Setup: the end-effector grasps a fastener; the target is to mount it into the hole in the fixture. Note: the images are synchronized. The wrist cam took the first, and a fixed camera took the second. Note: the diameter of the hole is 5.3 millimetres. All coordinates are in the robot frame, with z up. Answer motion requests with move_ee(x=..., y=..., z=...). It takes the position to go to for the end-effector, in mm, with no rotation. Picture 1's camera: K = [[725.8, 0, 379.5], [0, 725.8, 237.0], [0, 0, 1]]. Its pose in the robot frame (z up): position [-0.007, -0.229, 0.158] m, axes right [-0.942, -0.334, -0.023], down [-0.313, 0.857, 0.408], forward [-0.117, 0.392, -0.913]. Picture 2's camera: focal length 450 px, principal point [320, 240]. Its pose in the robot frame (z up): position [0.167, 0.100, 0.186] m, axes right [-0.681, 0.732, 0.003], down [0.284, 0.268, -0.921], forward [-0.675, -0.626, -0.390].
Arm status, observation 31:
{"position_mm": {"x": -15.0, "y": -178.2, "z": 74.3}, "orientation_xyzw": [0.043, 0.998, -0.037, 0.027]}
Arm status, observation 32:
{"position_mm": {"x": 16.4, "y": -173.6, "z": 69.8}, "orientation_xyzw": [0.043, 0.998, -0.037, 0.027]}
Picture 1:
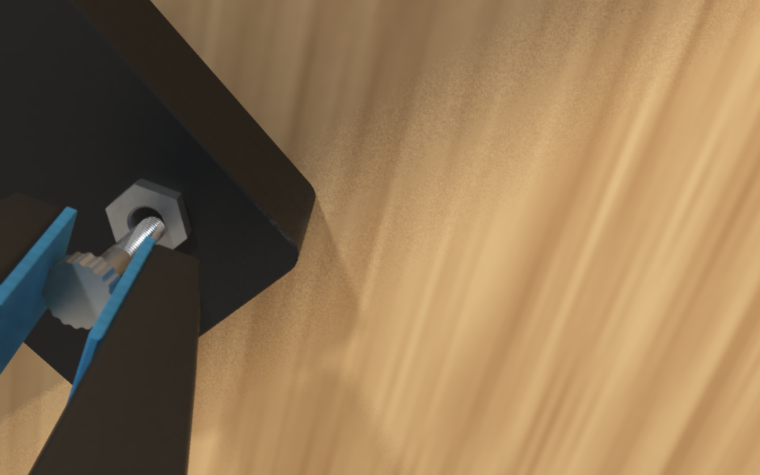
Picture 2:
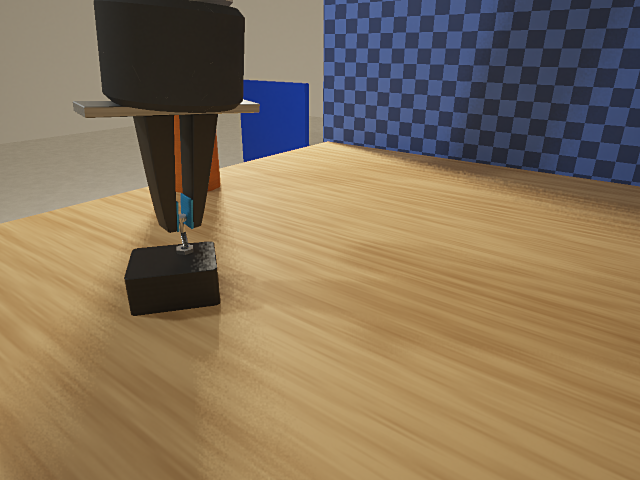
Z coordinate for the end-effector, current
69.8
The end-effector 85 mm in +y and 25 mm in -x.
move_ee(x=-8.6, y=-88.6, z=69.8)
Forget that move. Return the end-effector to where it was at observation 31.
move_ee(x=-15.0, y=-178.2, z=74.3)
